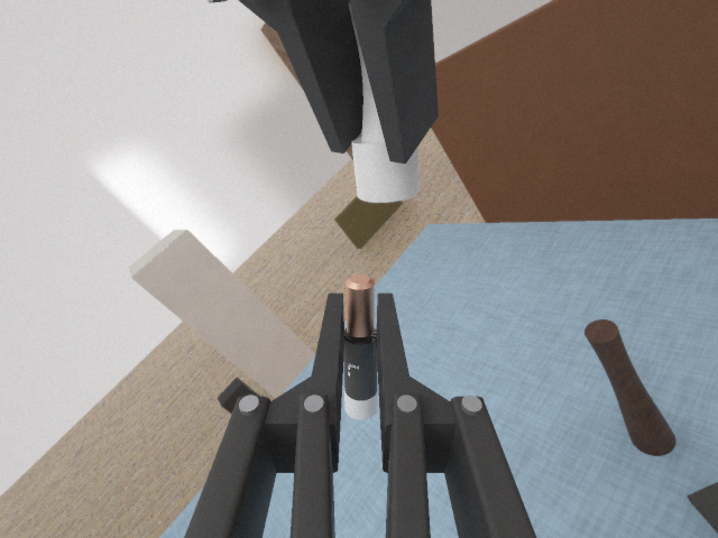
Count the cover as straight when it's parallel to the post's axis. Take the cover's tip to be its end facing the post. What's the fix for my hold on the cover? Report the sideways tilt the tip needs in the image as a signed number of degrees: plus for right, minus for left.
-5°
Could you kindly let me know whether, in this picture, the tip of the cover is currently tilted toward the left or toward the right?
The tip is tilted toward the right.
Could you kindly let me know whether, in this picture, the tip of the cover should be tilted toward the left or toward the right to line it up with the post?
The tip should be tilted toward the left.
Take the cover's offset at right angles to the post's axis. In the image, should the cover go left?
Yes
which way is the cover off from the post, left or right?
right
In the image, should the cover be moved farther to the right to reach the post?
No
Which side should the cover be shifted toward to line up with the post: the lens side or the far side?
the lens side
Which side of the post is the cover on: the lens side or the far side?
the far side
